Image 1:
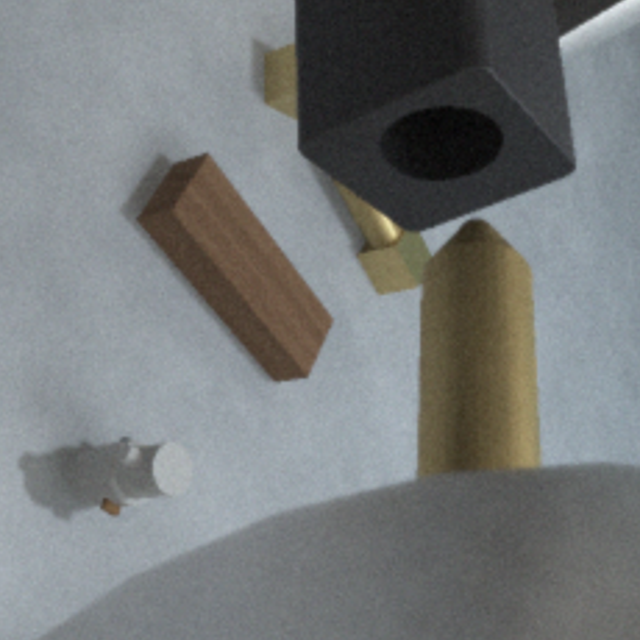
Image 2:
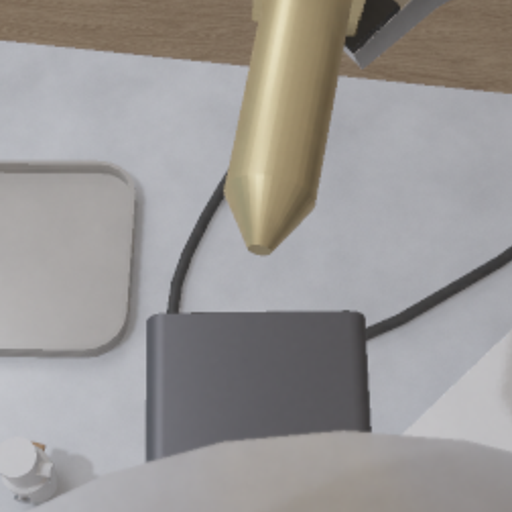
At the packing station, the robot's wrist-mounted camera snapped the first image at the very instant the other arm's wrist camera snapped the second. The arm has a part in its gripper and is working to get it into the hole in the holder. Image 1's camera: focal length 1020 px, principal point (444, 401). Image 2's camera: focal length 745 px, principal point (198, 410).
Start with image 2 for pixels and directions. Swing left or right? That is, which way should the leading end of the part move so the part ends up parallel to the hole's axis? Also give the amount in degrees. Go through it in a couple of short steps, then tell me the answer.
Leading end at (259, 250)
50 mm back along its center line: (298, 47)
If it were straight, that would be at (254, 49)
The difference has a component of 43.7 px right
At about 4.36 px/mm, that's 43.7 / 4.36 = 10.0 mm
Its tail end leans asin(10.0 / 50) = 12° that way, so its leading end points left
So: 12 degrees right
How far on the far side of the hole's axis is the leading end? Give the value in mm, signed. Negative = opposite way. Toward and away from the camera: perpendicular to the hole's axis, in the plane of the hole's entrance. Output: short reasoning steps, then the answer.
Image 2: leading end at (259, 250), hole at (272, 341)
Image 1: leading end at (476, 227), hole at (441, 145)
Let g be the gap along the axis, d the offset away from image 2's camera, and s the offset to the right in image 2
s ≈ -2.3 mm
In image 2 it looks 19.6 mm out along the axis: 0.95 g - 0.31 d = 19.6
In image 1 it looks 5.3 mm across the axis (right is positive): -0.91 d - 0.42 s = 5.3
Solving: g = 19.1 mm, d = -4.8 mm
So: -4.8
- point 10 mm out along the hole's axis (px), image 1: (445, 189)
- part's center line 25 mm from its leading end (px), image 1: (477, 335)
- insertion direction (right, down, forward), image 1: [-0.07, -0.93, 0.36]
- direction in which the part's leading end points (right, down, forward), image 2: [-0.19, 0.96, -0.18]
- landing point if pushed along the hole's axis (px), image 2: (261, 334)
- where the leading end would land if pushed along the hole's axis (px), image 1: (468, 143)
